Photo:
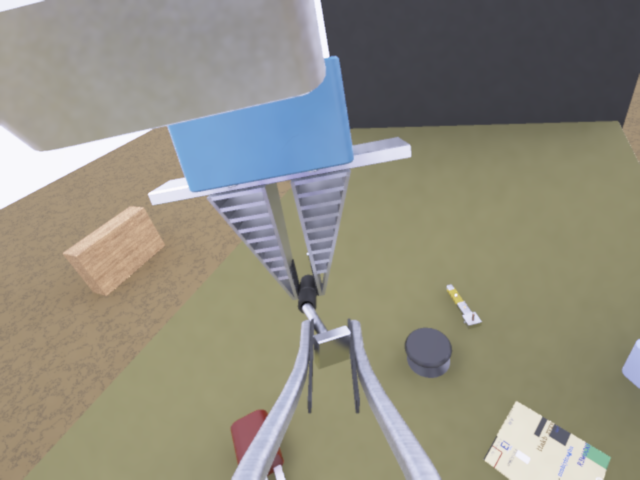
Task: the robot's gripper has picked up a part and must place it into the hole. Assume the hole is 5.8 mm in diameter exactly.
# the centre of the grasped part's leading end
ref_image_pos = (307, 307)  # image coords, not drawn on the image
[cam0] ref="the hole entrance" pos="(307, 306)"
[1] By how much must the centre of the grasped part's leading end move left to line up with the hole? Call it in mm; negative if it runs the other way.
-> 0.2

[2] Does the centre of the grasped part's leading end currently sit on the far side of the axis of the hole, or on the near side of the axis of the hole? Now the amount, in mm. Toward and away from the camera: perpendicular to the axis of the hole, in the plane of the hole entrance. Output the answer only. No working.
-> 0.0 mm

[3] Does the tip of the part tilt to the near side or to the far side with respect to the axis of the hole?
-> far side

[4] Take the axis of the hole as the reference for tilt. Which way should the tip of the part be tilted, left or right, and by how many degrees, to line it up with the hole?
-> Right, 23 degrees

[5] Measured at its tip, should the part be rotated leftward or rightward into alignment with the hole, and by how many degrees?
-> Rightward, 23°

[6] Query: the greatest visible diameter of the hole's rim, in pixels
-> 11 px

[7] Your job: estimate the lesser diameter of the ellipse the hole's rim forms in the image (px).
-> 9 px

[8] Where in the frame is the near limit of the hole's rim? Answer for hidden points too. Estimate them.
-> (307, 301)

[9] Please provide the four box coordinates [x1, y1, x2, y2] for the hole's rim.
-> [301, 301, 312, 311]

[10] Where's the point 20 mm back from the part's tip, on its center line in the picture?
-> (323, 332)

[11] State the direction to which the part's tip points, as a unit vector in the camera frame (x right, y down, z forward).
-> [-0.39, -0.37, 0.84]

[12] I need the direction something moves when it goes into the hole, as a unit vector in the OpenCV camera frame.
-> [0.00, -0.40, 0.92]

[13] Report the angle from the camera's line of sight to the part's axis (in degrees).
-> 41 deg

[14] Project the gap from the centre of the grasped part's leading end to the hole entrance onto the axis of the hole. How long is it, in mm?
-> 1.1 mm

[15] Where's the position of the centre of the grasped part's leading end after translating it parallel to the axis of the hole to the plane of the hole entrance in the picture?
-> (307, 306)

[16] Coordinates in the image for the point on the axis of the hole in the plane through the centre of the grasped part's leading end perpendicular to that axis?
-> (307, 307)
